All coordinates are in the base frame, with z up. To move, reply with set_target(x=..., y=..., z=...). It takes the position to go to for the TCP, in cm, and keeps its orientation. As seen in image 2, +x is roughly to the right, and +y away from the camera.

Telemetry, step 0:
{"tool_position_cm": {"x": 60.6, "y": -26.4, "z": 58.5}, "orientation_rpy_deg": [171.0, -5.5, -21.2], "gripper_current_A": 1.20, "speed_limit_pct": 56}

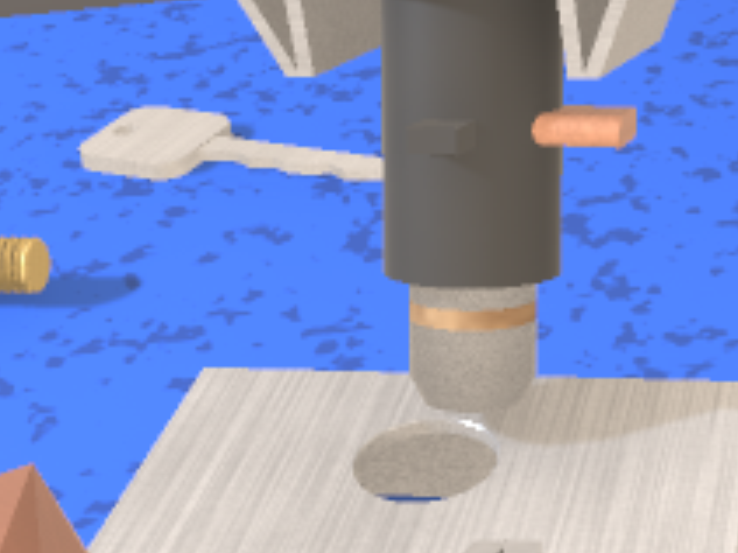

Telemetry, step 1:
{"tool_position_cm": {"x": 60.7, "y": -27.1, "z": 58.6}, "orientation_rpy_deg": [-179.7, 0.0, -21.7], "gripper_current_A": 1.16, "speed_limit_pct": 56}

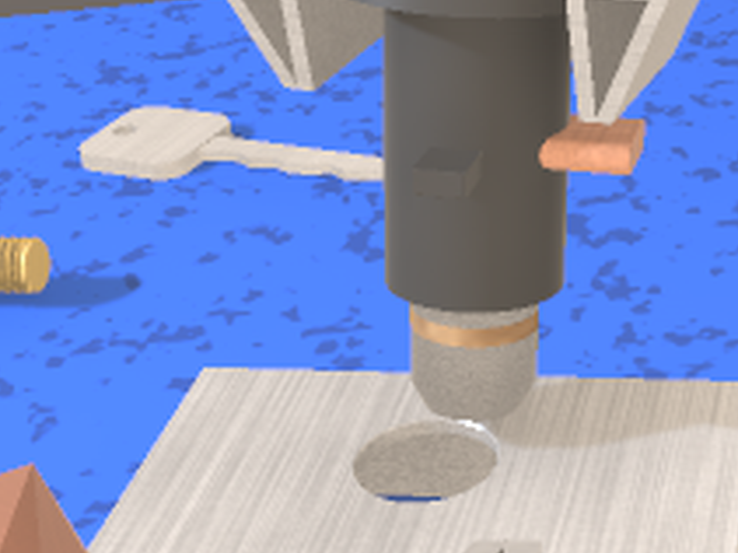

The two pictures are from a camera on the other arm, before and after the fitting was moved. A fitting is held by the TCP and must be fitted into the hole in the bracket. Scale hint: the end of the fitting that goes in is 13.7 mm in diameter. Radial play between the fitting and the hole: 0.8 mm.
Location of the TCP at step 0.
{"x": 60.6, "y": -26.4, "z": 58.5}
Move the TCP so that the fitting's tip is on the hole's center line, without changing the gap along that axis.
set_target(x=60.2, y=-27.6, z=58.6)
